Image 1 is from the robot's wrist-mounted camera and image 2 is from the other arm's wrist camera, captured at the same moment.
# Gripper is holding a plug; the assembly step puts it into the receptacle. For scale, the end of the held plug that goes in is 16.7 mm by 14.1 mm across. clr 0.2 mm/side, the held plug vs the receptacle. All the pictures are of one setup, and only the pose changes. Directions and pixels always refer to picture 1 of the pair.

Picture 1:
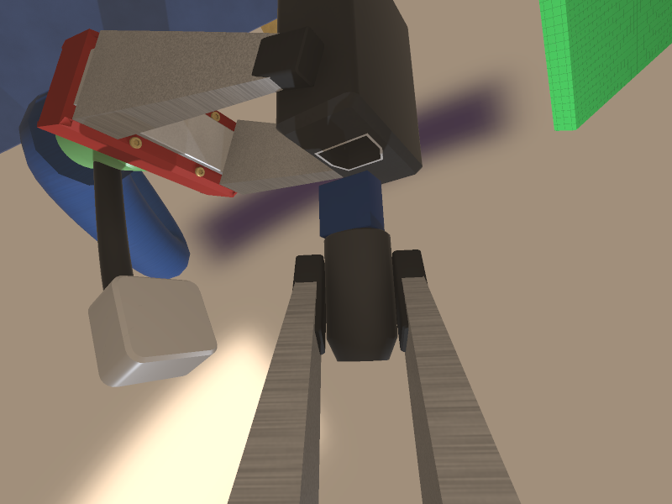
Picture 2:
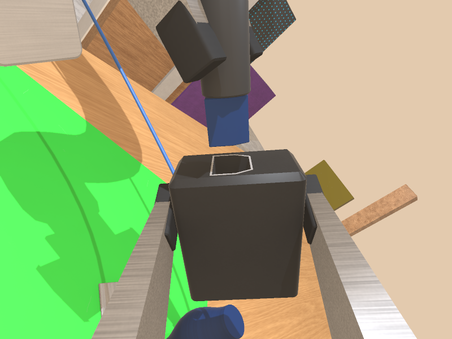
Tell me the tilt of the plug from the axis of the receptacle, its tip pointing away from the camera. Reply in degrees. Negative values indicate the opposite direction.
0

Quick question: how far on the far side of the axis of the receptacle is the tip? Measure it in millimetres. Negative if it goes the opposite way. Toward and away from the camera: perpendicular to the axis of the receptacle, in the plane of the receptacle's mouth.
0.0

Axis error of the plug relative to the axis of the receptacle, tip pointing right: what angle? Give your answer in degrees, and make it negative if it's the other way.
0

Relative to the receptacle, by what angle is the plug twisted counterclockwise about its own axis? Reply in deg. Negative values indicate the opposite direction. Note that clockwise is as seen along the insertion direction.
0

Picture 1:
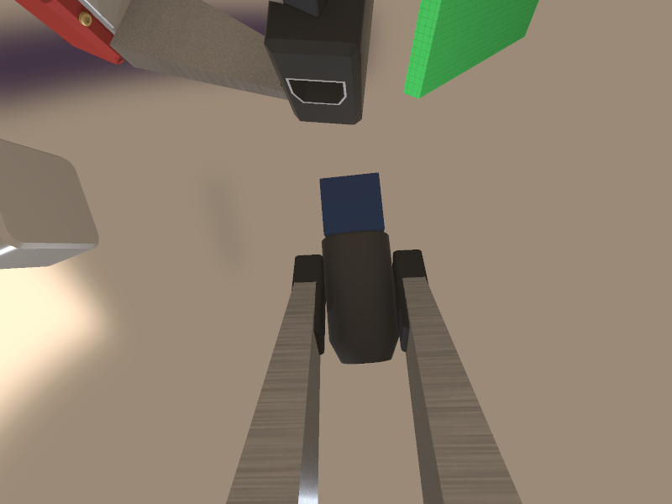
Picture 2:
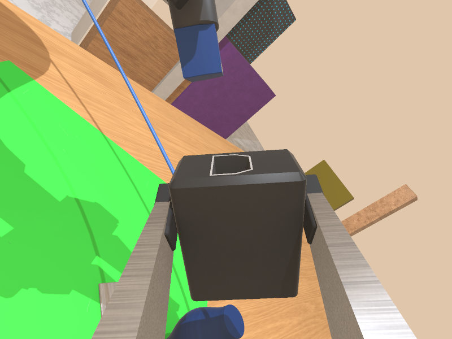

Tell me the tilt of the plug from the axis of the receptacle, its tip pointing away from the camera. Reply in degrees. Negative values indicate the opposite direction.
7

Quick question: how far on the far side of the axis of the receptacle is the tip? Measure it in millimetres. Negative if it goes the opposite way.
-9.7

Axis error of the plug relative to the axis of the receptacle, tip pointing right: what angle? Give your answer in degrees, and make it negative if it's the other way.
-10

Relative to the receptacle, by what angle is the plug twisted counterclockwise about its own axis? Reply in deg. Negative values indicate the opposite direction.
0

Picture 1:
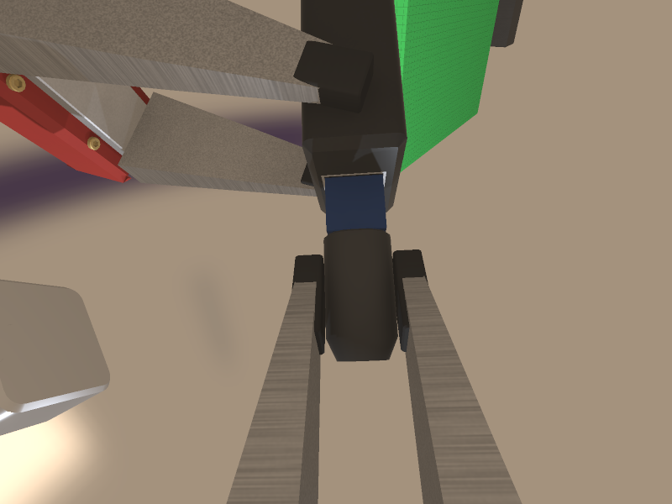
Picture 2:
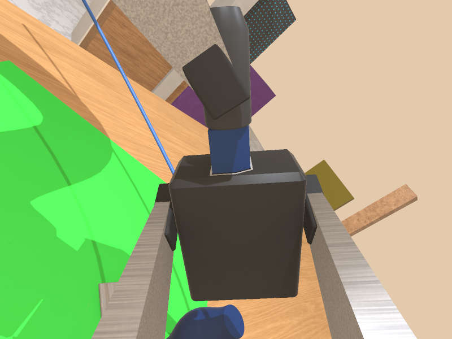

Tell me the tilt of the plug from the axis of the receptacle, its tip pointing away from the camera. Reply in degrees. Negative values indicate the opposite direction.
0

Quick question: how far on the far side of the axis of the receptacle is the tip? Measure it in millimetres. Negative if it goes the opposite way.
0.0

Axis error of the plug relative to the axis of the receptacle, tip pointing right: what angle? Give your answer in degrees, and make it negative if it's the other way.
0

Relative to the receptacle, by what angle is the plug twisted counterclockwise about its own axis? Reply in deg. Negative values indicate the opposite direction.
0

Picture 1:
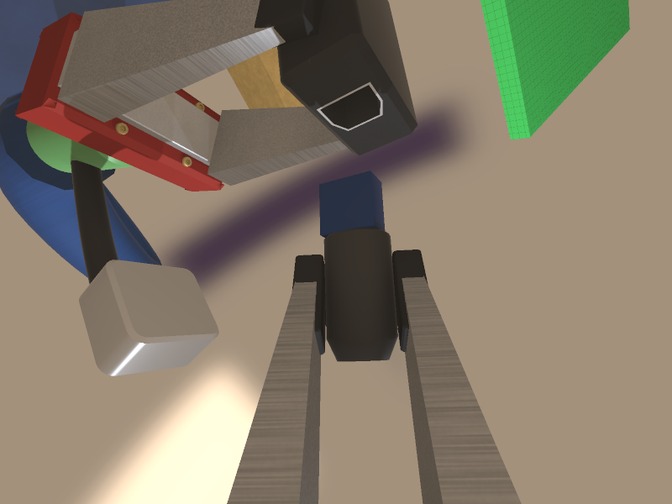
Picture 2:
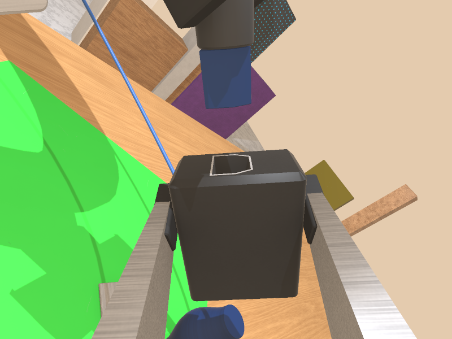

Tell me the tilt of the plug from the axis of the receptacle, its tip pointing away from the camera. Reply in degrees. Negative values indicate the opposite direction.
-3

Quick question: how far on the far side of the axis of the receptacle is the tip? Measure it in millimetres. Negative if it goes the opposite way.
2.5

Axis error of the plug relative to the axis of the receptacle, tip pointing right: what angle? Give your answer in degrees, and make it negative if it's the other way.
6

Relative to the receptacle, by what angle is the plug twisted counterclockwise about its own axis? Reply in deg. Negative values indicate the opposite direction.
-2

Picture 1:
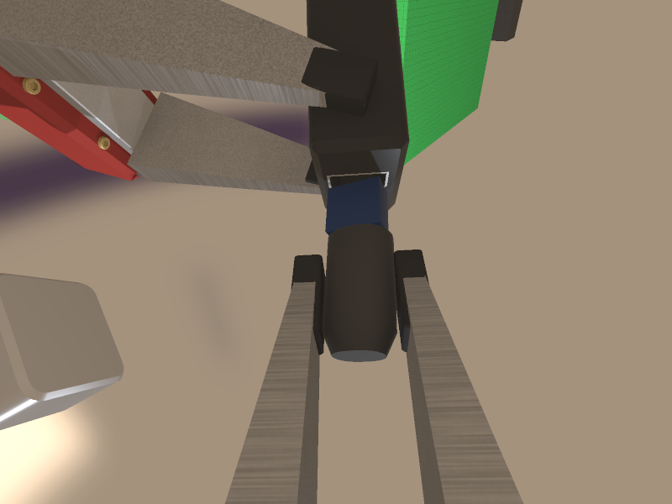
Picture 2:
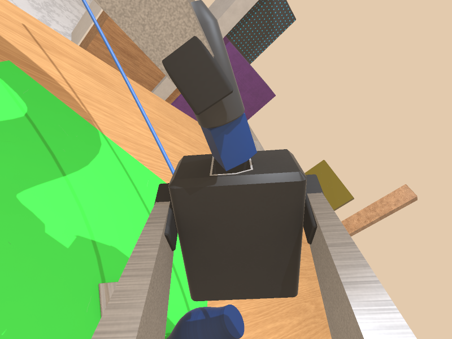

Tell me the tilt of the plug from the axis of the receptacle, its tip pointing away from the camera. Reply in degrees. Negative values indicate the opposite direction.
15

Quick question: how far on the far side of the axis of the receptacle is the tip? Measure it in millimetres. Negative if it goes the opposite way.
1.7

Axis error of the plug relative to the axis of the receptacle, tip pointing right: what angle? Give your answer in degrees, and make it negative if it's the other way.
3

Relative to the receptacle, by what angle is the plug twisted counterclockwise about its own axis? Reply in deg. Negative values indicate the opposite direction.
20

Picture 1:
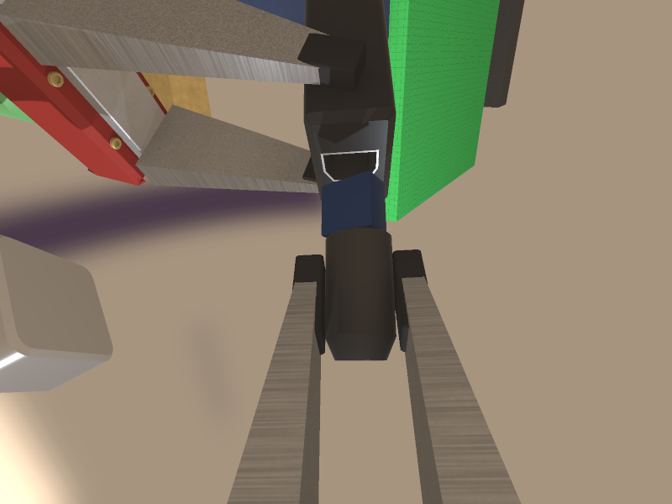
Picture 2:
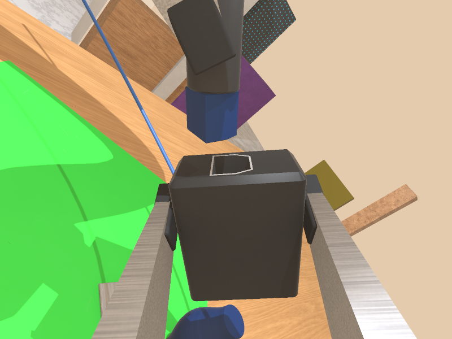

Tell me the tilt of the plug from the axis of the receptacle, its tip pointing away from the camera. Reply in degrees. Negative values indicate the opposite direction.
-6

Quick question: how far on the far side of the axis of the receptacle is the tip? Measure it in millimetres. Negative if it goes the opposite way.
-6.3

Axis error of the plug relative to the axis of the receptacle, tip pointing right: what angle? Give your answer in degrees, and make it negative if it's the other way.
2

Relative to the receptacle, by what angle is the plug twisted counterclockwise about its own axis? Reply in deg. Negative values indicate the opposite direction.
30
